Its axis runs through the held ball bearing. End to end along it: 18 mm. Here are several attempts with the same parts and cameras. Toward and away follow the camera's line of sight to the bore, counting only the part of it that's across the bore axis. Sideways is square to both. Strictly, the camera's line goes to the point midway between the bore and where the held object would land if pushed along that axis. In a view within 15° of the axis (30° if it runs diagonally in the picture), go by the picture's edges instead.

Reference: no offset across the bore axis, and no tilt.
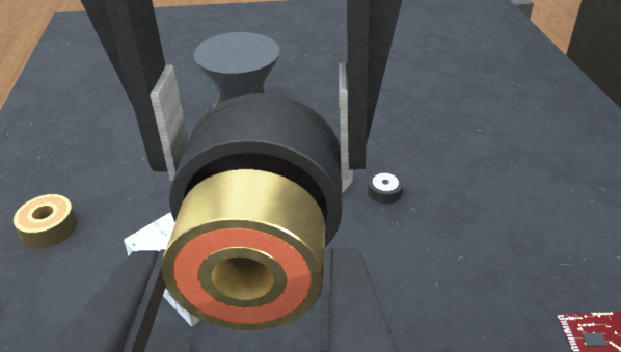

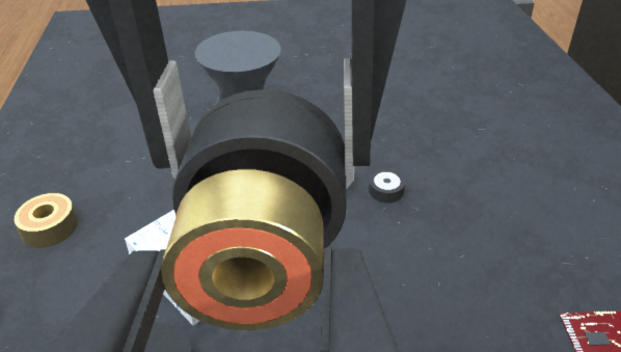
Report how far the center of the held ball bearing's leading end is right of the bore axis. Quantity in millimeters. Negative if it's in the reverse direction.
-1.4
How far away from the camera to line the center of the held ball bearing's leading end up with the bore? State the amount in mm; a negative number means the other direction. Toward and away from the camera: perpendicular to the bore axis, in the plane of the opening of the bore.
-2.0
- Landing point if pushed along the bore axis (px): (253, 212)

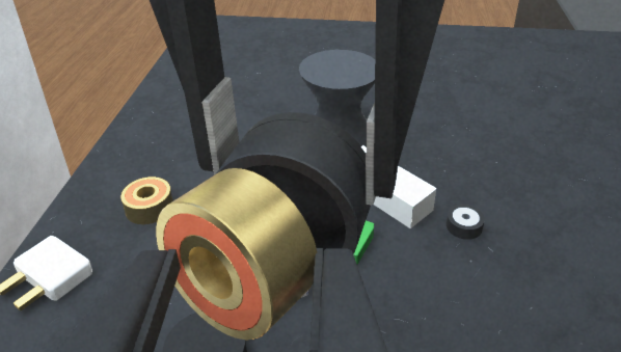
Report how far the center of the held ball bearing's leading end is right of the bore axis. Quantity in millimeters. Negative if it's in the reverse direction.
-3.6
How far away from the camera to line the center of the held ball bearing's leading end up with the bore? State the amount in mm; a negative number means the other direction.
8.5
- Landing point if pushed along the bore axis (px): (280, 196)

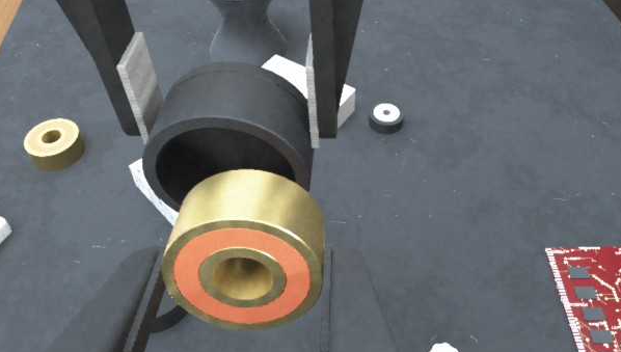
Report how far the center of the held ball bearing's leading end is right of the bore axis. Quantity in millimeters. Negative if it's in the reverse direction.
9.8
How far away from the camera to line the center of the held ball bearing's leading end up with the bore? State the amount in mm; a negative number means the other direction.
-0.1
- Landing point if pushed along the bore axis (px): (260, 186)

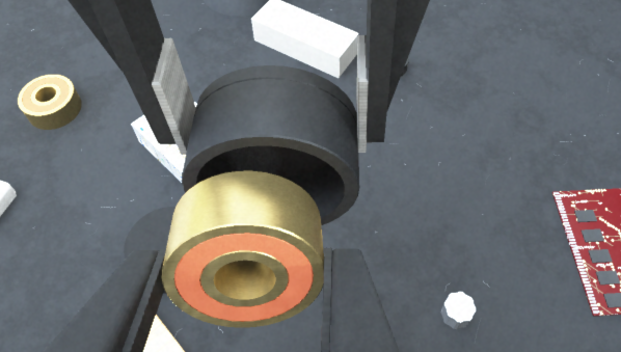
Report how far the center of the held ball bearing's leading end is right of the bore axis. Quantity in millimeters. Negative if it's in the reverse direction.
-5.2
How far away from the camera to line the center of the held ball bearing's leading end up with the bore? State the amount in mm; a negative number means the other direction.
-4.9
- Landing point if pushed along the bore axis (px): (251, 198)
